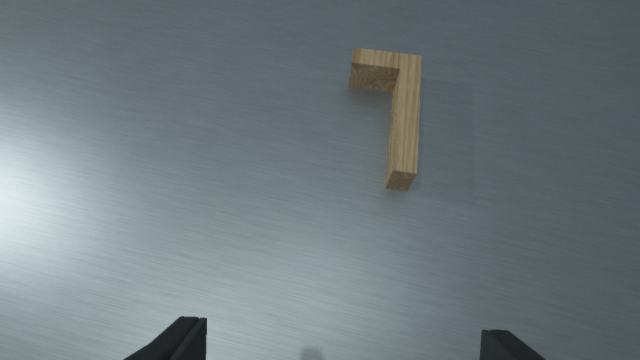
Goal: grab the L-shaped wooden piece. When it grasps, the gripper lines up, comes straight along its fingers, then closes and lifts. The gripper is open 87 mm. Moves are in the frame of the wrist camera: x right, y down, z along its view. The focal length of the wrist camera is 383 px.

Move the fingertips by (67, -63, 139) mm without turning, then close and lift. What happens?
It's held firmly, and lifts cleanly.

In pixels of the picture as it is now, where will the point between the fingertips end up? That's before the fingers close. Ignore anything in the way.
(428, 166)

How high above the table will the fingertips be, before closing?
26 mm
